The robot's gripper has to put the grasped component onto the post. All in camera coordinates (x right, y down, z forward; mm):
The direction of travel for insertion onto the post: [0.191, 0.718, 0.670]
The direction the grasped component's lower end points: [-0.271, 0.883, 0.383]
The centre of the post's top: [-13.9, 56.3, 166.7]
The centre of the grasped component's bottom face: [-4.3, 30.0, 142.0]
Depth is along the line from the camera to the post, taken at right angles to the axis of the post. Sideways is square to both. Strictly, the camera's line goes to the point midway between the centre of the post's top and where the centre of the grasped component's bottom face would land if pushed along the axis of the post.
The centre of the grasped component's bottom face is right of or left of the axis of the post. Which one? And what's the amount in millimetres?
15.1 mm right
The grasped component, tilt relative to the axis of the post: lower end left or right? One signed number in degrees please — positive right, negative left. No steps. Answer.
-32
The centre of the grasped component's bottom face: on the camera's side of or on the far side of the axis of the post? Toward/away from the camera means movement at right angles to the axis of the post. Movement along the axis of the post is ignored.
camera's side
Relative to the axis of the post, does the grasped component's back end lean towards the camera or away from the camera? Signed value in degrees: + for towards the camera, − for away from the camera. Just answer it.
-9
